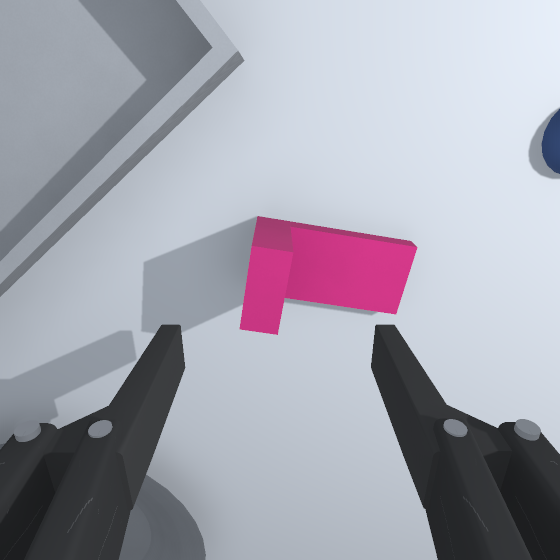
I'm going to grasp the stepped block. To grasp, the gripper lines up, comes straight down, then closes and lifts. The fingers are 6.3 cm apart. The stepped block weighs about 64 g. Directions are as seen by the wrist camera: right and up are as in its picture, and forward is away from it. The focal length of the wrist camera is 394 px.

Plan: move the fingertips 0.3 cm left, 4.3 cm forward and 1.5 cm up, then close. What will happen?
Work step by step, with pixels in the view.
Open fingertips: (199, 297) and (342, 297)
Their height above the table: 5.5 cm
Way in: clear.
Between the pads: nothing. They close 0.3 cm short of it.
Answer: The fingers miss it, and close on air.
